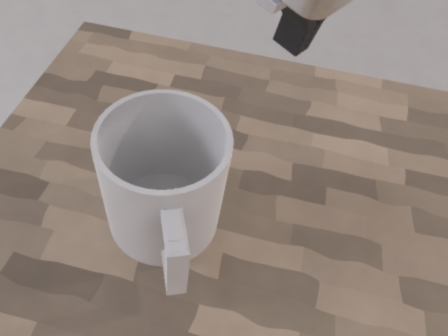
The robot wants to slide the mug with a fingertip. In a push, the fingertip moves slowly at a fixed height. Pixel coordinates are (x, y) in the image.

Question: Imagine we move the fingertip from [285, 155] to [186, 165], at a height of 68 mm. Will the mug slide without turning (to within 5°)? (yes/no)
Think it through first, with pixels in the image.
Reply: In the image, it goes mostly left.
The center of mass is at [164, 194]. Projected to the push's height, it's at [163, 165].
The push's line passes through the center of mass.
Pushing left, through the center of mass, slides it with almost no turn.
Answer: yes
